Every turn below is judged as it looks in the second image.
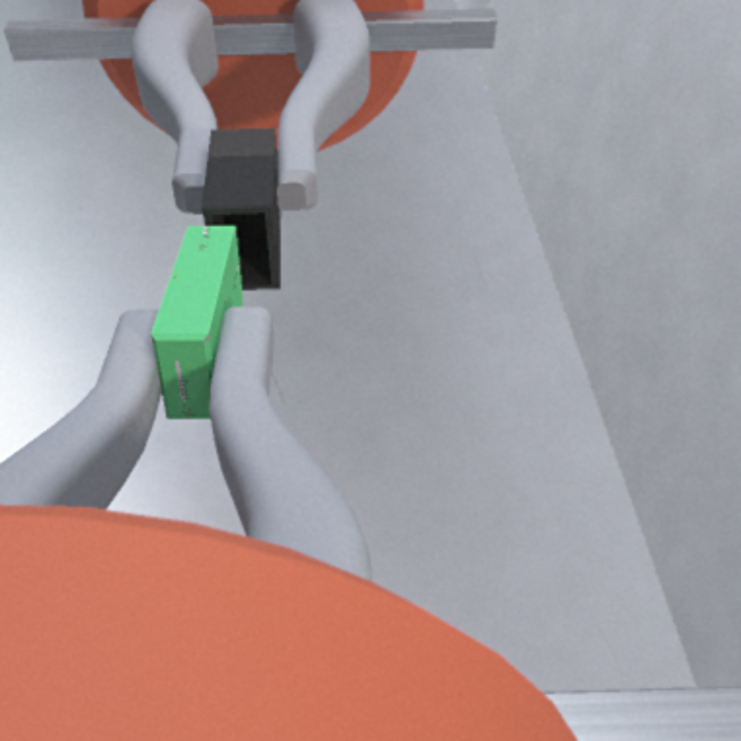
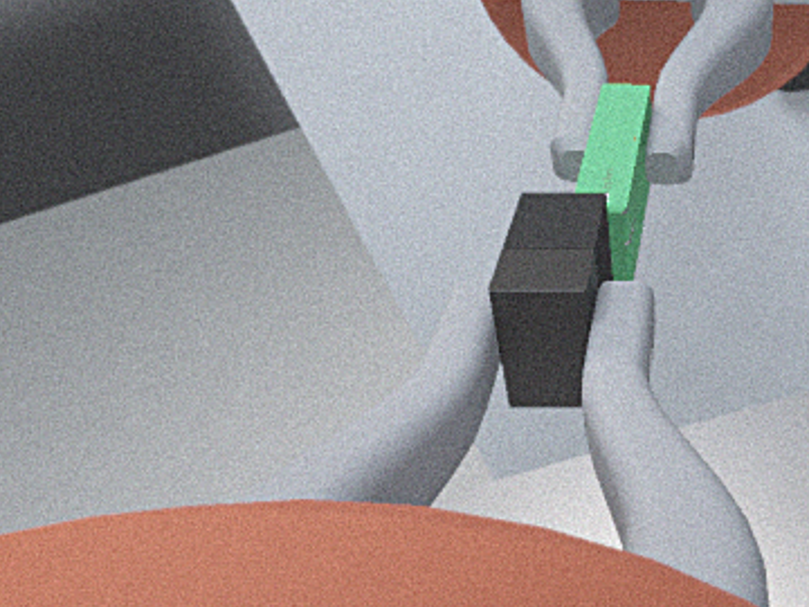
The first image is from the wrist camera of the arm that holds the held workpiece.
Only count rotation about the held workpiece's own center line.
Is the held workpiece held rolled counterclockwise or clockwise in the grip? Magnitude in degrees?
0°
